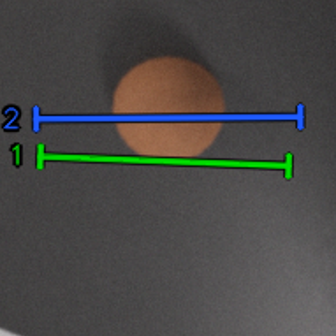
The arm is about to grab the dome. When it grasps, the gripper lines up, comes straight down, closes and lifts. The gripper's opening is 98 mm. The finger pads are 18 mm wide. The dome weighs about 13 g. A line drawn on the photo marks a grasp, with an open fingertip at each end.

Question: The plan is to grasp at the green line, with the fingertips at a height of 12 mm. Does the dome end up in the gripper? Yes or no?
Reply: No
